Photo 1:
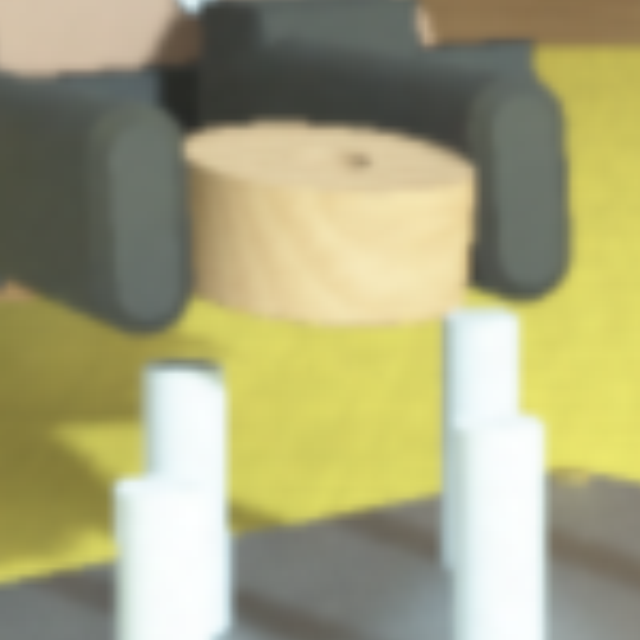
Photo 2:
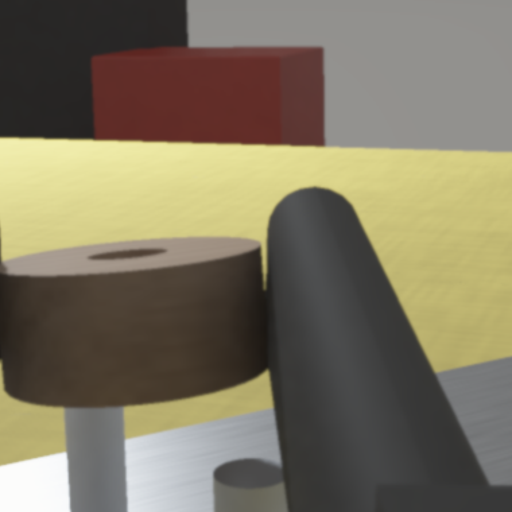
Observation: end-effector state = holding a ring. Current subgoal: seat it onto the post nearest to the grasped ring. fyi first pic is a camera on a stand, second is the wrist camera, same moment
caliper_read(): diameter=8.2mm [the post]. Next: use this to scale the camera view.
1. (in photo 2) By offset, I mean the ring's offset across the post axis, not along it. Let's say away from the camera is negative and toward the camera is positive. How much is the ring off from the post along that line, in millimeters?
-7.9 mm
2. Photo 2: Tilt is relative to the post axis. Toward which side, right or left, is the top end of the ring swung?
left
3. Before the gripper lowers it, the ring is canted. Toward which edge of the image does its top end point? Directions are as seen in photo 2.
Left
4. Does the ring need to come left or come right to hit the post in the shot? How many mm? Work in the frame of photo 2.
Right, 11.8 mm
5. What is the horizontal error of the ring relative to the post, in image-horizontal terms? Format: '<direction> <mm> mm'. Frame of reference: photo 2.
left 11.8 mm
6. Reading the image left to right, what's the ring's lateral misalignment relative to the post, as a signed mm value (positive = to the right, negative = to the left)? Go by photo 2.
-11.8 mm
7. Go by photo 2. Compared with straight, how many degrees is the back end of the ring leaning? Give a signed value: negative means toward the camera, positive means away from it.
+6°
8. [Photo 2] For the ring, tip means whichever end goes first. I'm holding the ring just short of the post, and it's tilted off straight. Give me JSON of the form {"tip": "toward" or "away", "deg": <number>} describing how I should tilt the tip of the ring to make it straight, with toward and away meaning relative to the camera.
{"tip": "away", "deg": 6}
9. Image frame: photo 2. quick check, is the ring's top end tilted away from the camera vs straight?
yes
